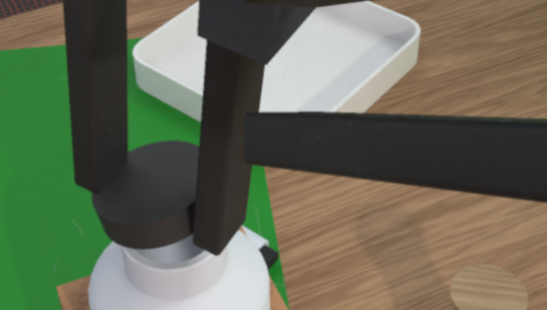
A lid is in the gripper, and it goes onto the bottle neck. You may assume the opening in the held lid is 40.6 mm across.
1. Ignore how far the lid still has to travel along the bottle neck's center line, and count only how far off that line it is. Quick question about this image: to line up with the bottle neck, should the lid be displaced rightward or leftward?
It should be displaced rightward.
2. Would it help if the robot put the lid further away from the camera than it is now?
Yes
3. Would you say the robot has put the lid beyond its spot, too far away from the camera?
No
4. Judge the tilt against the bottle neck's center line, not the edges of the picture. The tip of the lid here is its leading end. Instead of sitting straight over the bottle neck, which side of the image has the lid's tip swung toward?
Right
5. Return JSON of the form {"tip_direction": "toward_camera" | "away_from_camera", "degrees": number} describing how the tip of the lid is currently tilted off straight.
{"tip_direction": "toward_camera", "degrees": 7.2}
